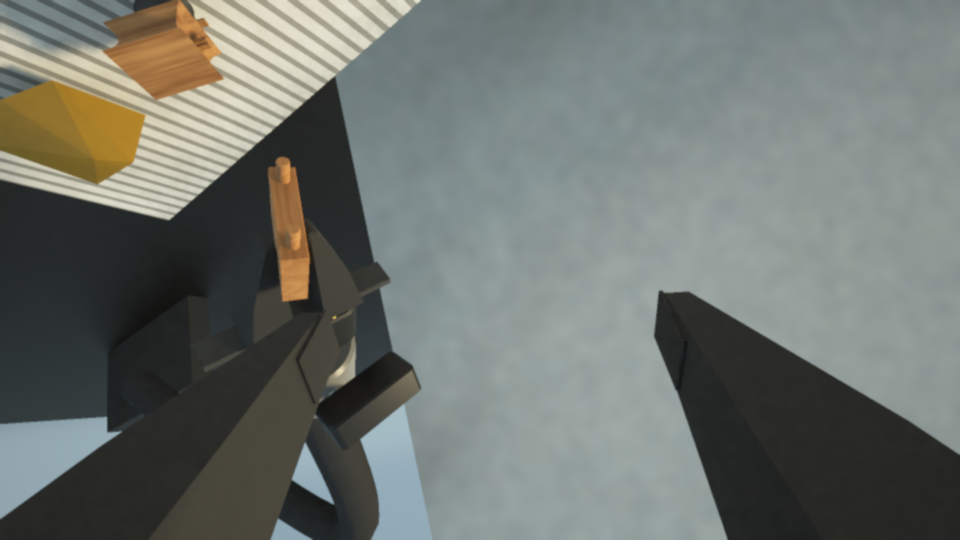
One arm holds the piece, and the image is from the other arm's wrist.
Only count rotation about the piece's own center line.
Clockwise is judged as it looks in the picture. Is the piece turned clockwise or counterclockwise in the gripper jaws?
clockwise
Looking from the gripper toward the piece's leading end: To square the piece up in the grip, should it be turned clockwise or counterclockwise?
clockwise
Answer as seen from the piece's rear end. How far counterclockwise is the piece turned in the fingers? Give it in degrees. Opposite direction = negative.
20
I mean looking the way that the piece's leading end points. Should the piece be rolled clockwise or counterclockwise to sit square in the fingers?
clockwise
